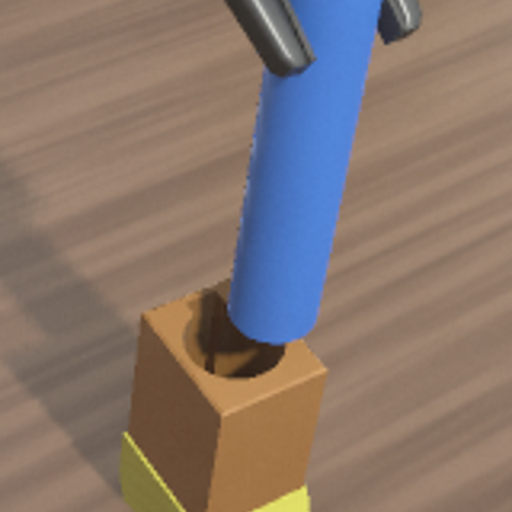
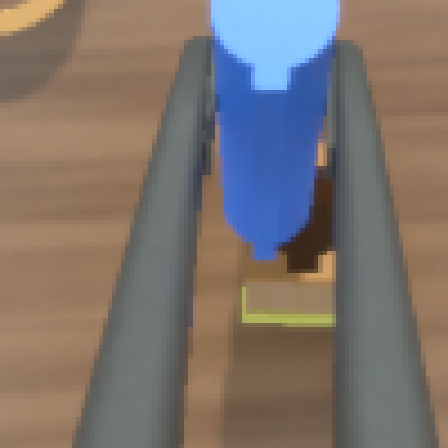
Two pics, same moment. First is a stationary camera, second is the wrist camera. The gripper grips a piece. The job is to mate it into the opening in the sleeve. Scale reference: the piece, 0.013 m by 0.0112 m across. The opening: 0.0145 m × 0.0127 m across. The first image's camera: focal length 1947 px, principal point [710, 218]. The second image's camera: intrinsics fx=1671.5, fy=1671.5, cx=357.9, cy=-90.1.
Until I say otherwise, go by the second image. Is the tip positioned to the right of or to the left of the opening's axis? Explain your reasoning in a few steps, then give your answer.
Tip at [267, 202], opening at [305, 210]
Gap along the axis ≈ 3.3 mm
Pushed straight in, it lands at [267, 208]
Its miss has a component of 38.0 px left
Scale that way ≈ 7.62 px/mm
Offset = 38.0 / 7.62 = 5.0 mm
Answer: Left
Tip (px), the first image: [272, 309]
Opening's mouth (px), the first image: [235, 340]
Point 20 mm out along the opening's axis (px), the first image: [252, 231]
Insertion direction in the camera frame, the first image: [-0.27, 0.69, 0.68]
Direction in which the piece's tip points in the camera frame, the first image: [-0.27, 0.68, 0.68]
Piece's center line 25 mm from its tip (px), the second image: [269, 155]
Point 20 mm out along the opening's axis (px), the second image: [309, 176]
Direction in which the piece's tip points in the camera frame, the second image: [-0.06, 0.38, 0.92]
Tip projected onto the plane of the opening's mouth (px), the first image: [269, 326]
